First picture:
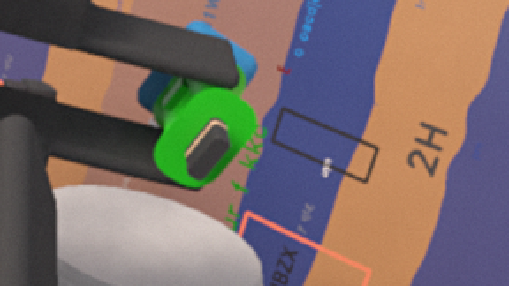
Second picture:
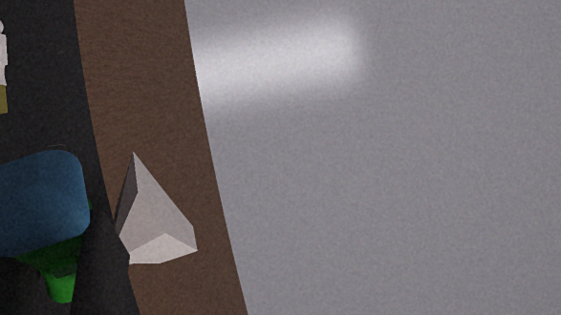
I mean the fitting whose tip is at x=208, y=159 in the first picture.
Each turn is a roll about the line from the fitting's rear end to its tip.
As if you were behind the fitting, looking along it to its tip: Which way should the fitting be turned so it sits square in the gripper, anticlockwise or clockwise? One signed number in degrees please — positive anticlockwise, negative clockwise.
-20
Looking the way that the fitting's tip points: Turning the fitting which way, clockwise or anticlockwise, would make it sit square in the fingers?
clockwise
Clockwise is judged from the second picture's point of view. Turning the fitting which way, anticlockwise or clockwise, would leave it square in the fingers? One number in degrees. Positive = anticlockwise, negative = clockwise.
-20
